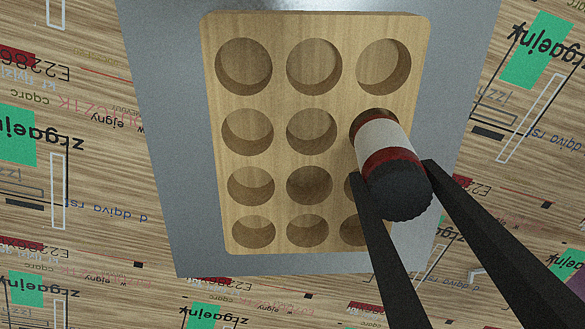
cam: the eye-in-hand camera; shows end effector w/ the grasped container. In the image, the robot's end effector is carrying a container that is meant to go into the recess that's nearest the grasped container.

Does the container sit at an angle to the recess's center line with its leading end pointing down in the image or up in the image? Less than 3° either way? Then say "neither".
neither
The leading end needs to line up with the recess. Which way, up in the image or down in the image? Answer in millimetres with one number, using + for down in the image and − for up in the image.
-1.0
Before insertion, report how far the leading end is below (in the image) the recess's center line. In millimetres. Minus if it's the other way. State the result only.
+1.0
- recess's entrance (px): (374, 132)
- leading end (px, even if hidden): (377, 135)
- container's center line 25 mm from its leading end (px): (383, 152)
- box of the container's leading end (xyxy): [355, 115, 399, 154]
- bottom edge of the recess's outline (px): (371, 154)
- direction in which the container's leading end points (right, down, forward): [0.05, -0.50, 0.86]
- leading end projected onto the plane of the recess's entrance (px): (375, 133)
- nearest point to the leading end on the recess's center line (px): (376, 134)
